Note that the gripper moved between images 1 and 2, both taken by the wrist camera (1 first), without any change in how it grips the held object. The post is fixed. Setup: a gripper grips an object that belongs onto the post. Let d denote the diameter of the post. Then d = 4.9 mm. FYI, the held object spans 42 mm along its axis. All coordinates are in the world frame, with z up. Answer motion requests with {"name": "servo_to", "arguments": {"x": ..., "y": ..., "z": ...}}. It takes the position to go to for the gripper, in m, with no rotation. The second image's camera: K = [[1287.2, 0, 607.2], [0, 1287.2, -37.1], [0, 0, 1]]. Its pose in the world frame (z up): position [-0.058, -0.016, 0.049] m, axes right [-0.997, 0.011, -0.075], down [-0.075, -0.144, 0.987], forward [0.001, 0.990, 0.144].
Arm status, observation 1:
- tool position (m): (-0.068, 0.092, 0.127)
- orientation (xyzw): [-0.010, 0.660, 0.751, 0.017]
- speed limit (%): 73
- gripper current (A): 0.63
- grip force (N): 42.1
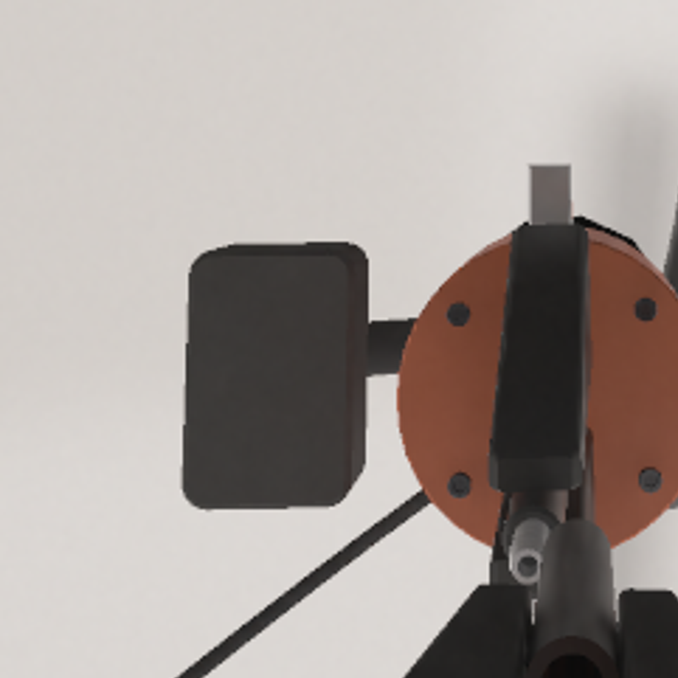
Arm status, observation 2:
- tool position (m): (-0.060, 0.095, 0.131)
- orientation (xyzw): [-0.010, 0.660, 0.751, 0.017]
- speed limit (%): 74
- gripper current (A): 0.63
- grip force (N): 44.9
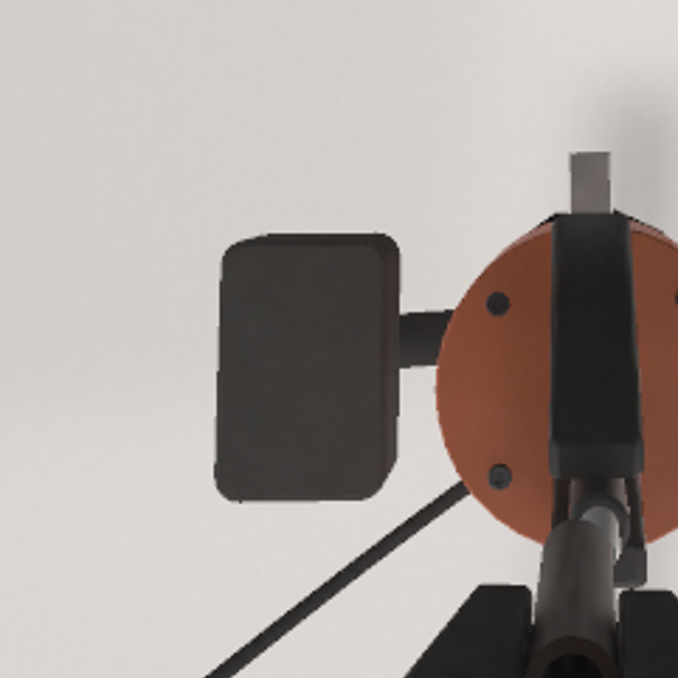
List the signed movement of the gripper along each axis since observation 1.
(0.008, 0.003, 0.004)
